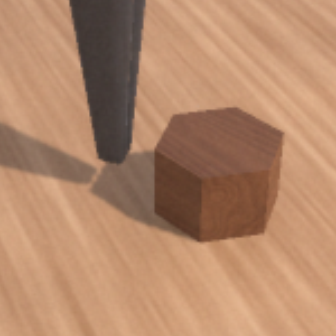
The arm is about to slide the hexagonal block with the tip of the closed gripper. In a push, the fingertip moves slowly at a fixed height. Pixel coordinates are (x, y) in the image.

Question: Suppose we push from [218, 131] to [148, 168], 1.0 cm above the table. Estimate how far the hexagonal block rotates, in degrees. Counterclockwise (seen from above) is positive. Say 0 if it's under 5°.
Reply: 26
